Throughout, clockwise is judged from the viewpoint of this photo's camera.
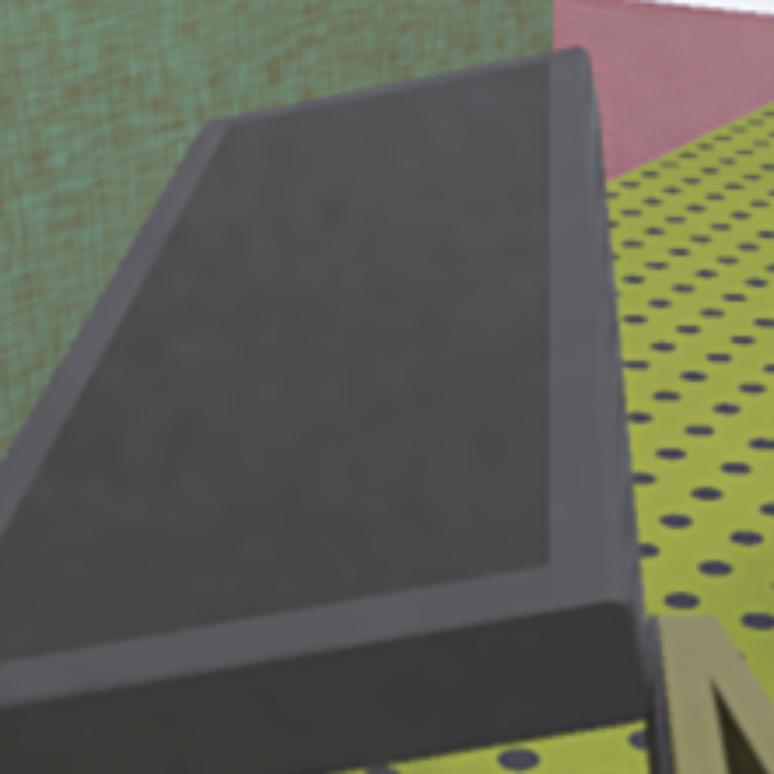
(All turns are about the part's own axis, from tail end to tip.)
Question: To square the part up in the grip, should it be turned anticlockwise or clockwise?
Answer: Clockwise
